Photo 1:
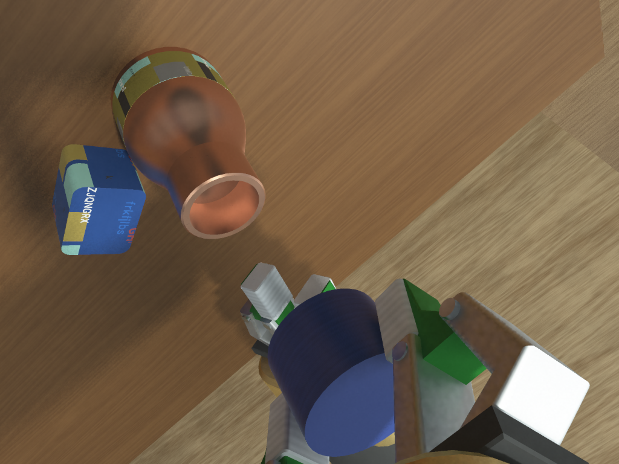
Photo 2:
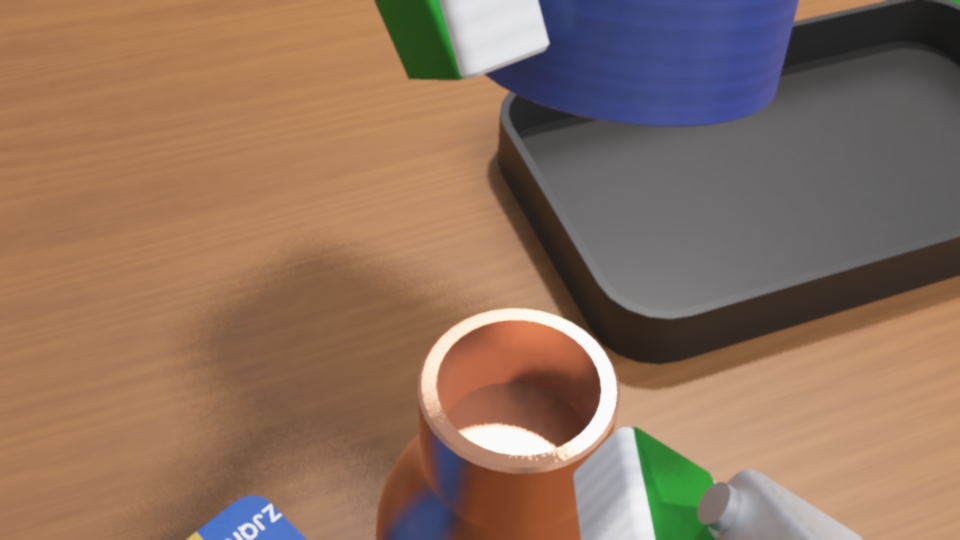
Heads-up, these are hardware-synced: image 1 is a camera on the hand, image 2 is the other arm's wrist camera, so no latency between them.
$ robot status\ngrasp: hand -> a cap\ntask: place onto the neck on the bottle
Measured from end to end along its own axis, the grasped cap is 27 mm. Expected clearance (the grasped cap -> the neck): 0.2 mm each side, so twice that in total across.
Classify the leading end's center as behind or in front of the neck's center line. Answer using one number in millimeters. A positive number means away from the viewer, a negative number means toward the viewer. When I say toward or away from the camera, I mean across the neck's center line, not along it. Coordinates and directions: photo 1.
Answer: -0.8
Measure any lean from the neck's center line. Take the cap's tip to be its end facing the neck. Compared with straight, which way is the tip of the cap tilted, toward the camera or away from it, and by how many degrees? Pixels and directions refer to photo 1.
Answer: Away from the camera, 16°
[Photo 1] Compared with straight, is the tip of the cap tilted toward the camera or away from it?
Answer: The tip is tilted 16° away from the camera.
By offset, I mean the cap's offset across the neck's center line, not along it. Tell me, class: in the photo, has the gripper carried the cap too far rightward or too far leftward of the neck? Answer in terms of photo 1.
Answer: It has carried it too far rightward.
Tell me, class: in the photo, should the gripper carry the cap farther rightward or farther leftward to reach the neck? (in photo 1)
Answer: It should carry it farther leftward.
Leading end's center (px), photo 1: (325, 338)
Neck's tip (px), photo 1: (225, 208)
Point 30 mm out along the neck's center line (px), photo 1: (254, 265)
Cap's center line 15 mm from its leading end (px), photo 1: (348, 373)
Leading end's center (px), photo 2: (621, 63)
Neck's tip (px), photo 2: (519, 383)
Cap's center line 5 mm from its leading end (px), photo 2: (627, 24)
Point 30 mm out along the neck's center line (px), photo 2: (529, 264)
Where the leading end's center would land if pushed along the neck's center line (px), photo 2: (572, 383)
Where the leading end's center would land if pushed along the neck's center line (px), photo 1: (245, 196)
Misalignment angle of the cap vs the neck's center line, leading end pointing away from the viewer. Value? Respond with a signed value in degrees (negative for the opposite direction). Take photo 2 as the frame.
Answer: -17
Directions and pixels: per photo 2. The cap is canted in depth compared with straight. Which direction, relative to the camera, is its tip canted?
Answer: Toward the camera
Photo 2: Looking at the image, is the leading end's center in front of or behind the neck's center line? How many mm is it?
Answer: 1.5 mm behind
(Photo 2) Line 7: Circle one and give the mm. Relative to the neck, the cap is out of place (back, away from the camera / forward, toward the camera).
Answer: Back, away from the camera, 1.5 mm
